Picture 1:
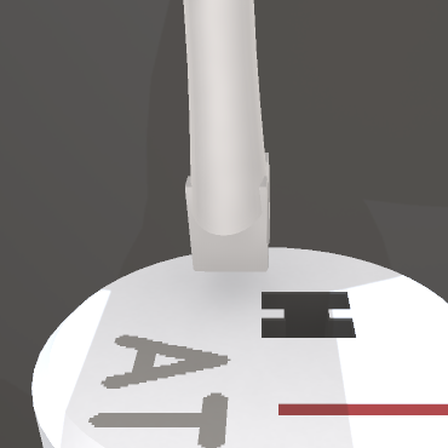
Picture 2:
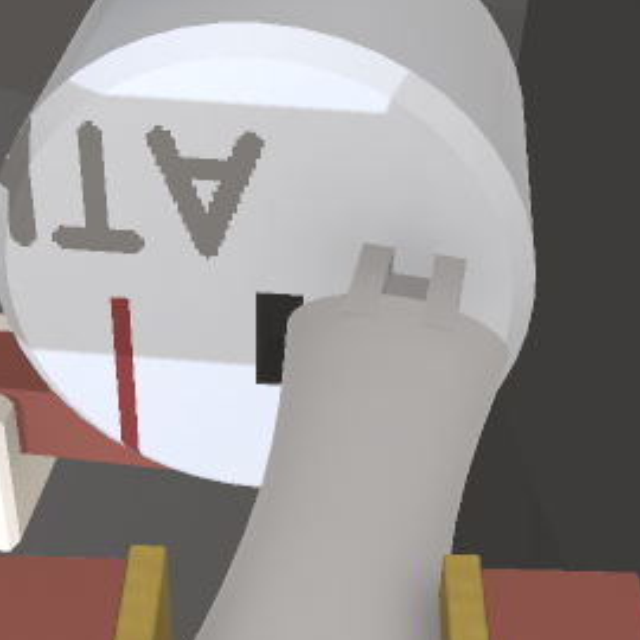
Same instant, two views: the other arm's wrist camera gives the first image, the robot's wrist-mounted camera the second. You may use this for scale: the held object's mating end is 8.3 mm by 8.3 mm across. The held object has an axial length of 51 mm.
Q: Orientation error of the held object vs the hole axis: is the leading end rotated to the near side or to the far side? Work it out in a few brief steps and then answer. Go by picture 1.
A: If it were straight, the held object would be seen about 64° from end-on
It's seen about 59° from end-on
Its back end leans 64 - 59 = 5° to the near side, so its leading end points to the far side
So: far side
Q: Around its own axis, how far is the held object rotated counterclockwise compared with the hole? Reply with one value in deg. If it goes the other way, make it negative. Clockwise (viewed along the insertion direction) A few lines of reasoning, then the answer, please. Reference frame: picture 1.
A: Across its leading end, its midline runs from (199, 252) to (267, 253)
Matched to the hole, that would run from (199, 253) to (267, 252)
So it's rolled about 2° clockwise
So: -2
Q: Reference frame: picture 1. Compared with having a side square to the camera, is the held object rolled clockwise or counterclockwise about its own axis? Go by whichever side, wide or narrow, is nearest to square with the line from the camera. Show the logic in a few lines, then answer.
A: Across its leading end, its midline runs from (199, 252) to (267, 253)
Square to the camera, that would run from (199, 254) to (267, 251)
So it's rolled about 6° clockwise
So: clockwise
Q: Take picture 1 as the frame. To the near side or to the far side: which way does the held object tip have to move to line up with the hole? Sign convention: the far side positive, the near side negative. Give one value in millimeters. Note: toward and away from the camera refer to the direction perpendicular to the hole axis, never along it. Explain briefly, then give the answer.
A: Picture 1: leading end at (233, 253), hole at (306, 313)
Picture 2: leading end at (410, 292), hole at (312, 343)
Let g be the gap along the axis, d the offset away from picture 1's camera, and s the offset to the right in picture 1
s ≈ -8.3 mm
In picture 1 it looks 6.7 mm out along the axis: 0.86 g + 0.51 d + 0.03 s = 6.7
In picture 2 it looks 7.2 mm across the axis (right is positive): 1.0 d + 0.09 s = 7.2
Solving: g = 3.4 mm, d = 7.9 mm
So: -7.9
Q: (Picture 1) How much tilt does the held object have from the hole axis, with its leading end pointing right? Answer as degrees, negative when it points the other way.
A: 1
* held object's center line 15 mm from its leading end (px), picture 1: (226, 125)
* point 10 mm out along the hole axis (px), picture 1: (309, 228)
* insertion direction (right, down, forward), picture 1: [0.00, 0.82, 0.57]
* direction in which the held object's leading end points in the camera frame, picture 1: [0.02, 0.76, 0.65]
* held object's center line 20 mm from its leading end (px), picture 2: (372, 442)
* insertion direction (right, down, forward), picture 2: [0.08, -0.60, 0.80]
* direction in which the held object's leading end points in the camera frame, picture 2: [0.18, -0.58, 0.80]
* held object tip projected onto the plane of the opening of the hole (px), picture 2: (411, 270)
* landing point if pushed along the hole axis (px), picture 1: (234, 278)
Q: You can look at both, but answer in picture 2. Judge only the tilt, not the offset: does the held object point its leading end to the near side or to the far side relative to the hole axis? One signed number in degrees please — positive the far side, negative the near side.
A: 1
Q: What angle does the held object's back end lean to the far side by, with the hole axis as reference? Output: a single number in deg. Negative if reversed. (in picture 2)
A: -1
